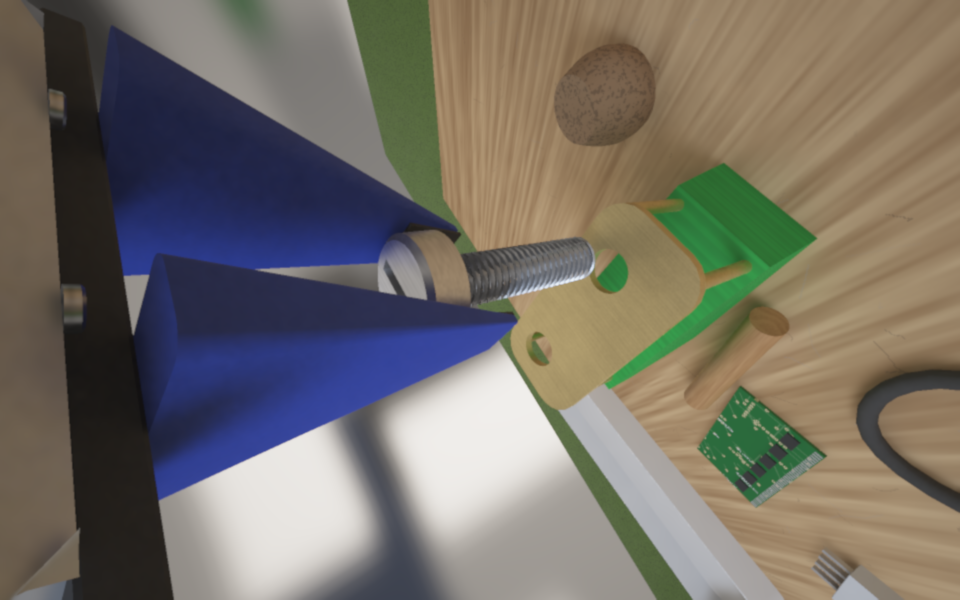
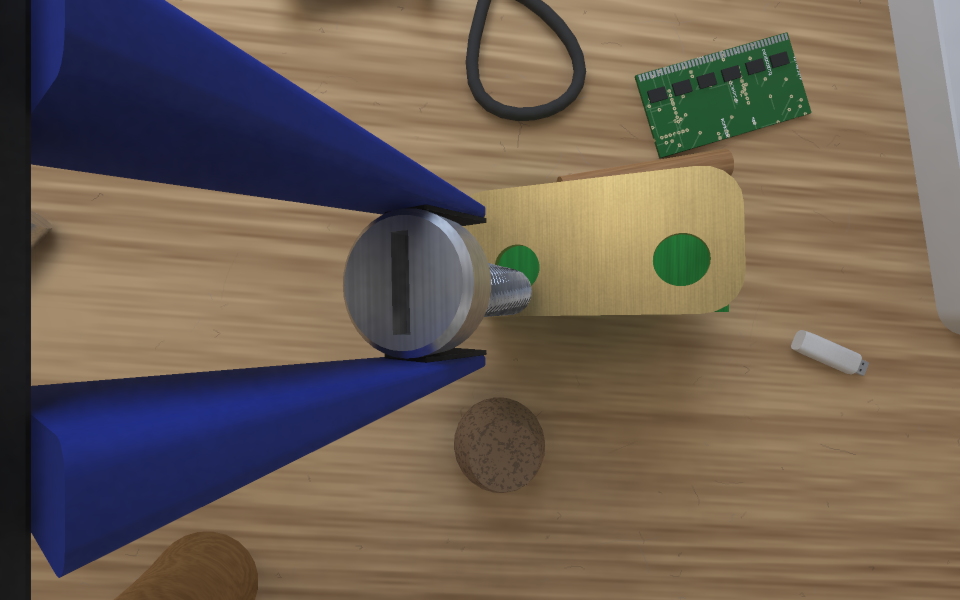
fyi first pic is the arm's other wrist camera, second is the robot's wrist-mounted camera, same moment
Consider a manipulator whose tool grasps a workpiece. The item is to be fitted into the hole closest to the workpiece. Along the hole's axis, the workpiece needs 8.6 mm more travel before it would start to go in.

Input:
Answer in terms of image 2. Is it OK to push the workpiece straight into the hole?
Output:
No. Shift the workpiece 8.5 mm toward the top of the picture and 1.9 mm further from the camera. Then guide it straight in.
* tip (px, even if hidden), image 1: [578, 258]
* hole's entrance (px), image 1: [607, 271]
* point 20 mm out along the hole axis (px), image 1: [572, 280]
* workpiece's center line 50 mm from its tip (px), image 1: [469, 279]
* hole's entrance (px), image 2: [516, 268]
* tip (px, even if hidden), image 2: [510, 291]
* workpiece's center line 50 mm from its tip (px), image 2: [447, 286]
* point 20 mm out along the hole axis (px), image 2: [498, 263]
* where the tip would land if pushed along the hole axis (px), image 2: [517, 292]
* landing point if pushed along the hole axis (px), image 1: [592, 255]
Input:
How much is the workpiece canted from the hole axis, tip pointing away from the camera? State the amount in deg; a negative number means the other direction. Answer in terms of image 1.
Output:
0
